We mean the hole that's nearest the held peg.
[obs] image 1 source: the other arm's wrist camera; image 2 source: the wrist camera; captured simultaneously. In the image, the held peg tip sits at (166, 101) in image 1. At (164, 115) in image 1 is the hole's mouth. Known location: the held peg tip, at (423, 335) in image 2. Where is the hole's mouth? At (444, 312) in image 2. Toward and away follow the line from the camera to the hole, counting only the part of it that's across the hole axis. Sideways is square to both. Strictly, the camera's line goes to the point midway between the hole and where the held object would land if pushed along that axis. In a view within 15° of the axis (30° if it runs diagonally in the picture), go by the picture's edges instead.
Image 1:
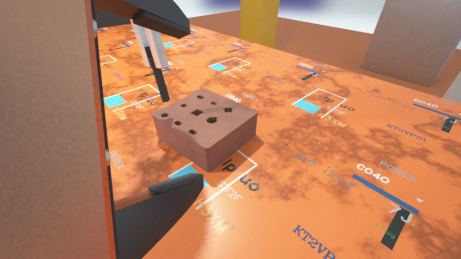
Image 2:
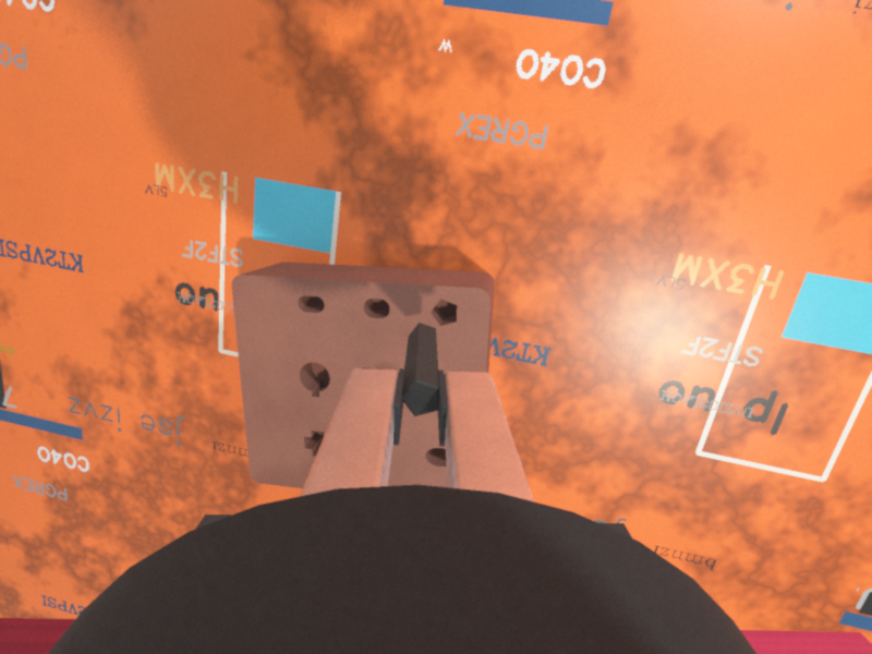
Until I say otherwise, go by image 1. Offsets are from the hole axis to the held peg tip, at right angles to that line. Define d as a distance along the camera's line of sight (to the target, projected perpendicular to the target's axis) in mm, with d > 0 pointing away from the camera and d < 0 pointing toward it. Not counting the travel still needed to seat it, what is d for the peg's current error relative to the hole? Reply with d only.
-2.3

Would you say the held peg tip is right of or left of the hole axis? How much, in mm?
Right, 5.5 mm

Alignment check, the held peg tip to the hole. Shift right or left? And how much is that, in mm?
Left, 5.5 mm

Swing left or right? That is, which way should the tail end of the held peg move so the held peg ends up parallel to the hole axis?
Right

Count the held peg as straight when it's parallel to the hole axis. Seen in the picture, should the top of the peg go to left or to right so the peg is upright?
right

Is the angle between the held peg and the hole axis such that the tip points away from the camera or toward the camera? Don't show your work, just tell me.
Toward

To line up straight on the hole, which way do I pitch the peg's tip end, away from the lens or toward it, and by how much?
Away from the lens, 9°

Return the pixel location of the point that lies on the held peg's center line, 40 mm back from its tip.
(157, 70)

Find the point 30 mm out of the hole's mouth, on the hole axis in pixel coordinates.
(160, 95)

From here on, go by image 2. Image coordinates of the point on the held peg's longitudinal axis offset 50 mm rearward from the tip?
(422, 390)

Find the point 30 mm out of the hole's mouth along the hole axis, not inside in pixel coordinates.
(433, 332)

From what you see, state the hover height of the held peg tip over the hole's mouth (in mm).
22.5 mm

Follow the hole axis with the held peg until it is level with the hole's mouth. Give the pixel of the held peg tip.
(433, 320)

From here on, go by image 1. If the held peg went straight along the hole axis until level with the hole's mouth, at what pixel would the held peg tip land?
(169, 115)
